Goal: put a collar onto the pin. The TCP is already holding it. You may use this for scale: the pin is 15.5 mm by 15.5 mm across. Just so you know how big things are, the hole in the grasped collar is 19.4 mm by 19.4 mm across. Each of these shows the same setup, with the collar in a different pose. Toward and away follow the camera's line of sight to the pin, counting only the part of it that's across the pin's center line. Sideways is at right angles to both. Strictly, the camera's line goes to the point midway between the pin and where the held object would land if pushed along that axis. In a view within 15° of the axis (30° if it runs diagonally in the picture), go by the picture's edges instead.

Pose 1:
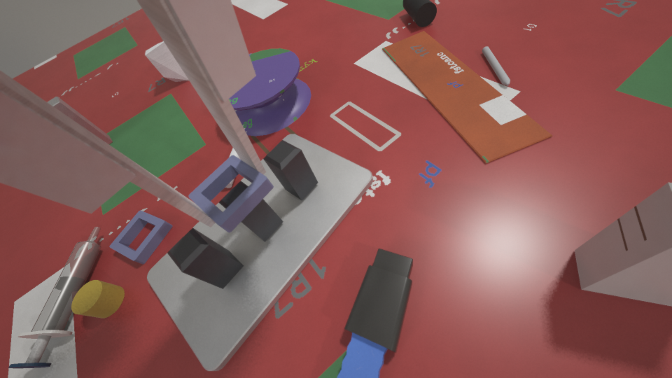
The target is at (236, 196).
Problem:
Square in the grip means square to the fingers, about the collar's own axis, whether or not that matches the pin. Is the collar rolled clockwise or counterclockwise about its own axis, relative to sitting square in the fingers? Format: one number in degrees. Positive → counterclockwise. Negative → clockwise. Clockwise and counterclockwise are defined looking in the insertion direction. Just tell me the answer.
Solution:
0
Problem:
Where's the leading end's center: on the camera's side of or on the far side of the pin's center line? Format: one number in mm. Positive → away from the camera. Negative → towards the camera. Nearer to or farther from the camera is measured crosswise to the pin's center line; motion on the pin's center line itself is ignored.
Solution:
0.0
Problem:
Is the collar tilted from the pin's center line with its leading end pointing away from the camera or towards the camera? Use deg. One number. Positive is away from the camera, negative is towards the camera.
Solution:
0
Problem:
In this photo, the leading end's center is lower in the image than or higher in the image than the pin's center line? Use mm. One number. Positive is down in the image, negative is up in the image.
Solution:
0.0
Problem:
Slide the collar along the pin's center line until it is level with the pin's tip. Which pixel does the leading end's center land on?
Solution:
(236, 196)
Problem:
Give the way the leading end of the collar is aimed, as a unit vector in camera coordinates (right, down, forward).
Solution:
[0.23, 0.54, 0.81]

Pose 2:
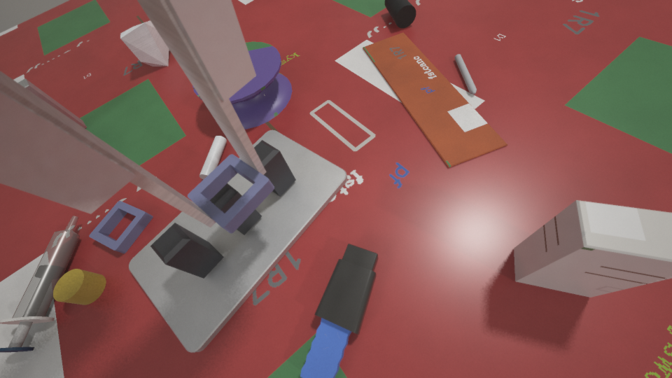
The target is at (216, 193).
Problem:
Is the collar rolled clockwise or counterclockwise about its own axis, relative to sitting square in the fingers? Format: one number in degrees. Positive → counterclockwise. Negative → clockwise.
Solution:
1
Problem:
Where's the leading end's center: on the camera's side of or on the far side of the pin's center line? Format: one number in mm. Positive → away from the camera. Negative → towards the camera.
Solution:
-14.1
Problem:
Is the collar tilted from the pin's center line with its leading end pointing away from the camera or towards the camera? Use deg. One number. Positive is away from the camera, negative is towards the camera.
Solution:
0
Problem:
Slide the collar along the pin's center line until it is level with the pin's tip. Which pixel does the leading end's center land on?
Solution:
(240, 200)
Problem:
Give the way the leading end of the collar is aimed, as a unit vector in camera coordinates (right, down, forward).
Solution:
[0.17, 0.50, 0.85]

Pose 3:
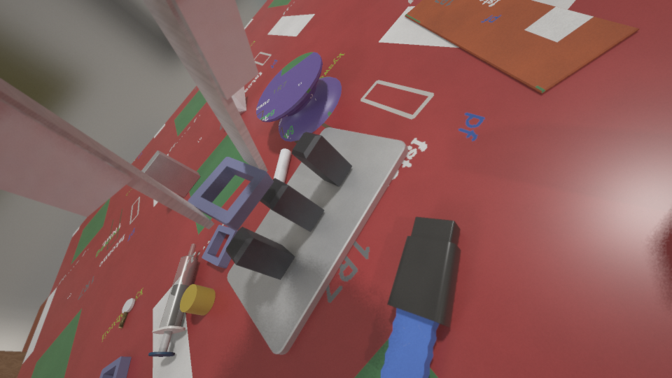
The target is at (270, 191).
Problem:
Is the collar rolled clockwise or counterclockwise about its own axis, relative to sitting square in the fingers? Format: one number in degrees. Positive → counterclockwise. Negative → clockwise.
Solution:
9
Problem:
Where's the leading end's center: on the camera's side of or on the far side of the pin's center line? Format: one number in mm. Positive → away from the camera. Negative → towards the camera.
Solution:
1.2
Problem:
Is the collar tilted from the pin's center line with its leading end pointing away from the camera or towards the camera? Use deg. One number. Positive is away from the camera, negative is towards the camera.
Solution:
18
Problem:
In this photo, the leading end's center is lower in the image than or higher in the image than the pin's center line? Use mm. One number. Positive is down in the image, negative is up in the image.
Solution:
10.7
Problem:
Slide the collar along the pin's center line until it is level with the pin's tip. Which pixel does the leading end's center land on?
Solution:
(259, 208)
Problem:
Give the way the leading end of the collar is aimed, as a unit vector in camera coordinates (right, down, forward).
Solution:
[0.23, 0.54, 0.81]

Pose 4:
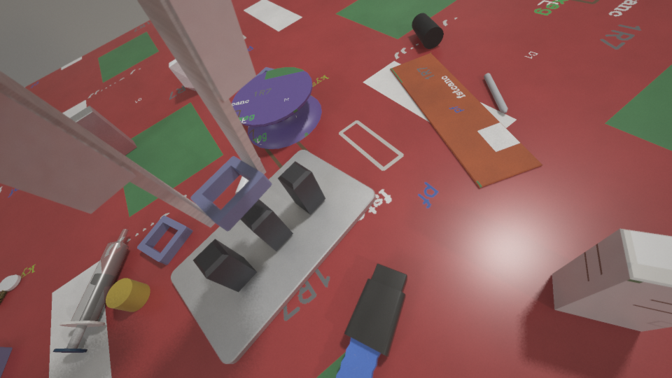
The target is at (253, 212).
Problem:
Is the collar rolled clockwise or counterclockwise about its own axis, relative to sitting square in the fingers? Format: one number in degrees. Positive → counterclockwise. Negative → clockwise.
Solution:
0
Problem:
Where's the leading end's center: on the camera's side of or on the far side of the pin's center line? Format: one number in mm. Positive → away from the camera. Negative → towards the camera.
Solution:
-3.1
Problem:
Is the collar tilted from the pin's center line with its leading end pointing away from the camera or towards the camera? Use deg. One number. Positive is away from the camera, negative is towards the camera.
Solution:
-7
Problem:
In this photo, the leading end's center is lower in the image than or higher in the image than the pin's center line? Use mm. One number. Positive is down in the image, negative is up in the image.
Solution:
0.0
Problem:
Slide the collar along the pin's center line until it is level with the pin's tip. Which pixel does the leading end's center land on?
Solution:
(256, 215)
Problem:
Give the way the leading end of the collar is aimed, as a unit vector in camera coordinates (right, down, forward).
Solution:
[0.34, 0.57, 0.75]

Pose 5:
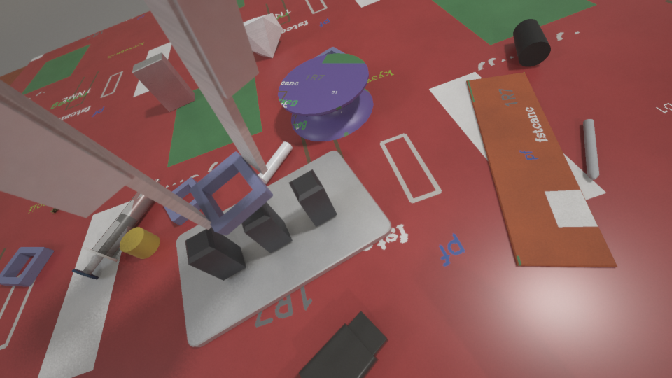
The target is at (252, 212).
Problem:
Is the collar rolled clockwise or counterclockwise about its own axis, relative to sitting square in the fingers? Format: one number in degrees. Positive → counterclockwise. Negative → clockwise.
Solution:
-12
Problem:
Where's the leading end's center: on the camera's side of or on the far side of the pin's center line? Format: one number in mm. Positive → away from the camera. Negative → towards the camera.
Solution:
2.6
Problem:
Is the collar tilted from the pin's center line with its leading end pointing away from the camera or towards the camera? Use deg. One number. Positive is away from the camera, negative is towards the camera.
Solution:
9
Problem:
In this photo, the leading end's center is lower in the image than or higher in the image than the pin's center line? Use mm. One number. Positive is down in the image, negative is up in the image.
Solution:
-0.6
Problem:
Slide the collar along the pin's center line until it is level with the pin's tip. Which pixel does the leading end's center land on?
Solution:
(250, 209)
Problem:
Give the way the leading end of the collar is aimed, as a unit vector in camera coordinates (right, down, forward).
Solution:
[0.21, 0.36, 0.91]

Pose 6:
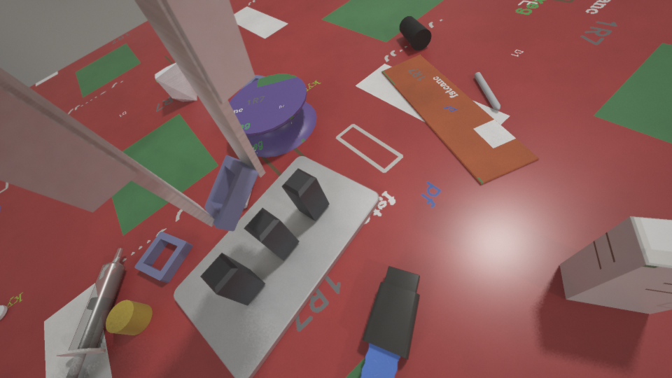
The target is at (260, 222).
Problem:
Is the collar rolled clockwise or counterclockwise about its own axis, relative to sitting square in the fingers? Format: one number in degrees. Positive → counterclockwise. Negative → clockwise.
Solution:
-5
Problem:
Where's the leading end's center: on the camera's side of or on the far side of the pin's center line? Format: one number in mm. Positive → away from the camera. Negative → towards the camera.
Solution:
4.3
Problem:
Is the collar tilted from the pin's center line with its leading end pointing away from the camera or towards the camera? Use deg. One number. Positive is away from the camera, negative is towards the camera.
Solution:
-21
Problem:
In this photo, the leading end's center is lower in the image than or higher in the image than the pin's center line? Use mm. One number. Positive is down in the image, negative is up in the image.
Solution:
-2.7
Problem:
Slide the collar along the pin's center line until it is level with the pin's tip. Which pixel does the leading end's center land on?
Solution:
(259, 215)
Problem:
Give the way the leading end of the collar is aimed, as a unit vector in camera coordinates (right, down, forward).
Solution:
[0.72, 0.29, 0.63]

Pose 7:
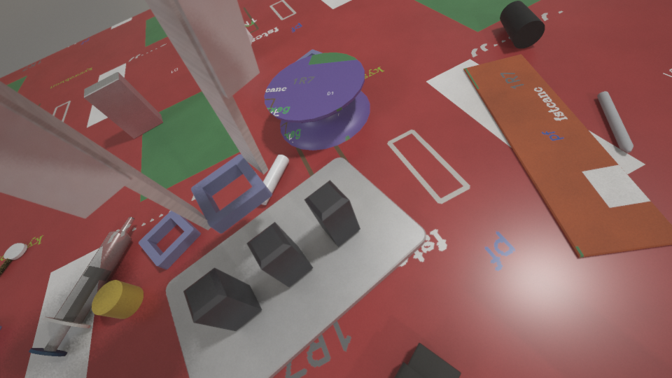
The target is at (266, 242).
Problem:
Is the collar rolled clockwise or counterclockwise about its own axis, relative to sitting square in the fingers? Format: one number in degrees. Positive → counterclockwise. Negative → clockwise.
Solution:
-13
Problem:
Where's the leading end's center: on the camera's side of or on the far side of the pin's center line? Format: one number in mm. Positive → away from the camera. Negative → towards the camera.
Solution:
32.1
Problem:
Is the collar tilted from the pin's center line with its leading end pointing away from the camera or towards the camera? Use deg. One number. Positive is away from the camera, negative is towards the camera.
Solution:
0
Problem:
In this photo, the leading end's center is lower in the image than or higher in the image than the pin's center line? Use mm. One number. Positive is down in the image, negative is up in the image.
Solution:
-6.0
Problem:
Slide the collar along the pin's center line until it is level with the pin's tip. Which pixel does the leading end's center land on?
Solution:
(237, 197)
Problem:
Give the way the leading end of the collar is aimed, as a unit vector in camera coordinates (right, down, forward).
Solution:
[0.23, 0.54, 0.81]
